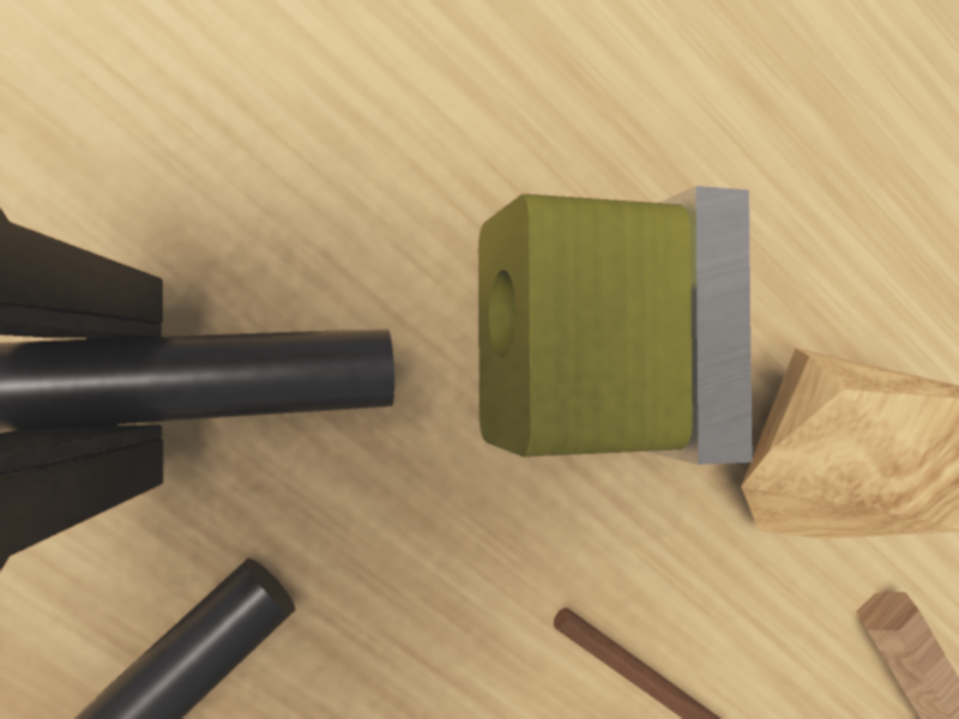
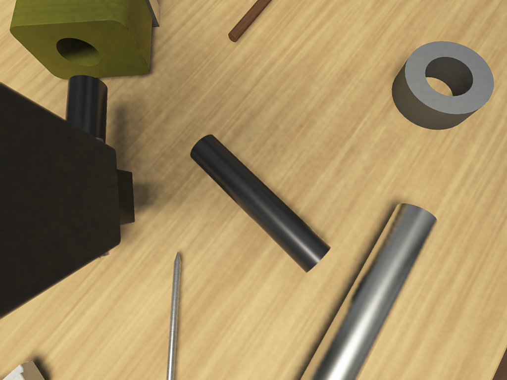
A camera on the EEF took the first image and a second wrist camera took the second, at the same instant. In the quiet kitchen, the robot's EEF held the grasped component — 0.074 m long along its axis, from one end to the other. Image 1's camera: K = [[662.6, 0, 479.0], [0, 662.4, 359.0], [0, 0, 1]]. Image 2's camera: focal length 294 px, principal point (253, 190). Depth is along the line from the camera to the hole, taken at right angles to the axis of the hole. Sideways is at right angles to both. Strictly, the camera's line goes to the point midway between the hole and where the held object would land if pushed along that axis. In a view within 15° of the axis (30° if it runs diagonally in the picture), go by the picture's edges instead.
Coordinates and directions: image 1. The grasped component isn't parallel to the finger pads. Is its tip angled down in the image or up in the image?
up
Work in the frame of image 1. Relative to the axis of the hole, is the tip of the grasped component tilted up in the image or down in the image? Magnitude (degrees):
up, 2.5°
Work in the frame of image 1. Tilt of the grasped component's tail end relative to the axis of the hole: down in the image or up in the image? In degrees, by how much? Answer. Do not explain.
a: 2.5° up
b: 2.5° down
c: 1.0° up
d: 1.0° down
b
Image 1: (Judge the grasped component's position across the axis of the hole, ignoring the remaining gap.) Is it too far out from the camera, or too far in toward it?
Too far in toward the camera, 7.8 mm.
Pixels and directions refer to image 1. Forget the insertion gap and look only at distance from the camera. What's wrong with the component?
Too close to the camera.
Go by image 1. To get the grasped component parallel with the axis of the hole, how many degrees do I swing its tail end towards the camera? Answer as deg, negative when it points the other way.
1.3
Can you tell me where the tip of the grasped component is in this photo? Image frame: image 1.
(389, 367)
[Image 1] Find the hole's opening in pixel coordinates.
(501, 313)
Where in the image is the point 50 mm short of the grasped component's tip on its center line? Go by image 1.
(102, 381)
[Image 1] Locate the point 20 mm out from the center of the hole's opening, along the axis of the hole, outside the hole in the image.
(409, 312)
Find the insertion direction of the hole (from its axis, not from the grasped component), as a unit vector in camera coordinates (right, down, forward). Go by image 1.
[0.96, 0.00, 0.27]
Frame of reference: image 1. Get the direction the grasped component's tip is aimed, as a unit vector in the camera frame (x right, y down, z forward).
[0.97, -0.05, 0.25]
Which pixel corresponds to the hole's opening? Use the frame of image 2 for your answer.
(79, 52)
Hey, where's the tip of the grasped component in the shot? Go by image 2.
(88, 86)
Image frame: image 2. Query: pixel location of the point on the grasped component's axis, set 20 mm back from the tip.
(85, 127)
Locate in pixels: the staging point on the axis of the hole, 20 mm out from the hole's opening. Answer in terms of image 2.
(74, 88)
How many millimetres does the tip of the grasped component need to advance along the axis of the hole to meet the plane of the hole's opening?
25.1 mm
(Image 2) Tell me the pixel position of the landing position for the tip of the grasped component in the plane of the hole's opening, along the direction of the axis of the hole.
(94, 39)
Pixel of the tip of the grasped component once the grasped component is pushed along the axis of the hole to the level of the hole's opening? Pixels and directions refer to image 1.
(512, 366)
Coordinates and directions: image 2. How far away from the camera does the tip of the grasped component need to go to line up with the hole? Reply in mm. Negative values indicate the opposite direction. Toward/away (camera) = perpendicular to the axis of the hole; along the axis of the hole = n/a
12.4
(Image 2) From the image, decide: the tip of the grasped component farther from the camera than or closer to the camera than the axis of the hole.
closer
